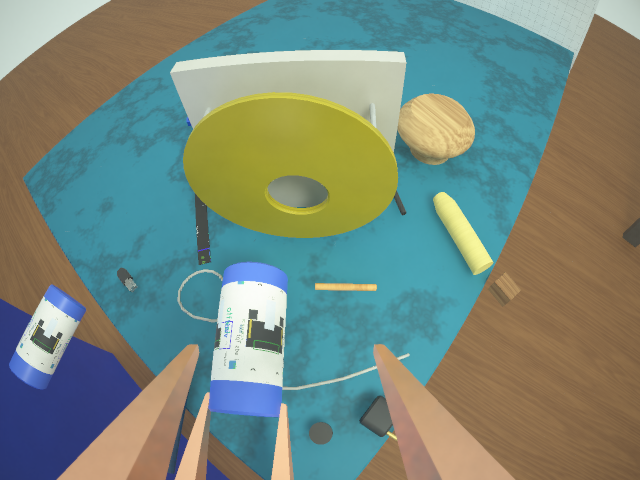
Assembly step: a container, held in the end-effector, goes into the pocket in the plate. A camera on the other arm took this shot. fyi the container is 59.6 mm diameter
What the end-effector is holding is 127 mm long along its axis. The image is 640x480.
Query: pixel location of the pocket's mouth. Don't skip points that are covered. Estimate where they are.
(297, 196)

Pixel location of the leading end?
(255, 275)

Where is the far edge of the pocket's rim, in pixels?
(293, 212)

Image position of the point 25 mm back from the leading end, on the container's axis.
(253, 300)

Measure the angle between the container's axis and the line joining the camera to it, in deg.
66

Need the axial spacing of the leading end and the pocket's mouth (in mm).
80

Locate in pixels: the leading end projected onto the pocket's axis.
(288, 270)

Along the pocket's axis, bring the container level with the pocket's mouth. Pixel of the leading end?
(267, 203)

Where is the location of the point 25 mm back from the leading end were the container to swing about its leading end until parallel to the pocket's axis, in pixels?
(252, 300)

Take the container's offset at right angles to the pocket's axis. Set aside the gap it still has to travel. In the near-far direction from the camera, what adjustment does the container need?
Move it nearer the camera.

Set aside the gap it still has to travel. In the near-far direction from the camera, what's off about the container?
It's too far from the camera.

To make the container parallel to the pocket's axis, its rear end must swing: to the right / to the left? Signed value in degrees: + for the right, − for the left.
-3

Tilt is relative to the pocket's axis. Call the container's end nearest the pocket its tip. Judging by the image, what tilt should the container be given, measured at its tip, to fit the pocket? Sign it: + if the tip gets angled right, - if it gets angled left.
3°

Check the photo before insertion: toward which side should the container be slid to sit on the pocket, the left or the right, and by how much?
The right, 29 mm

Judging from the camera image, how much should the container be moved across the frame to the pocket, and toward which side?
29 mm toward the right
